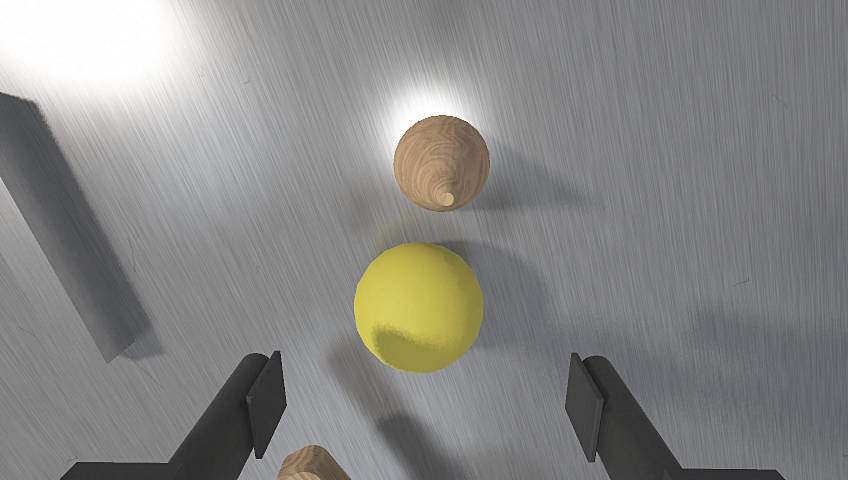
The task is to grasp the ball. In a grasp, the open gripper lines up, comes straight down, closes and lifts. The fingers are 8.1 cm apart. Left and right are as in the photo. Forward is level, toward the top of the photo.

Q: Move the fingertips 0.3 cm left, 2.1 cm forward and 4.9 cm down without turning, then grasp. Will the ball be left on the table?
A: Yes

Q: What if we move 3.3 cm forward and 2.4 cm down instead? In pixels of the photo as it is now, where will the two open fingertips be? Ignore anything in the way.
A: (297, 241) and (555, 242)

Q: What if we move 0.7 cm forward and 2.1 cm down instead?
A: (302, 320) and (550, 321)

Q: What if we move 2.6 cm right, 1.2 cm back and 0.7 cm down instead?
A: (380, 398) and (642, 400)
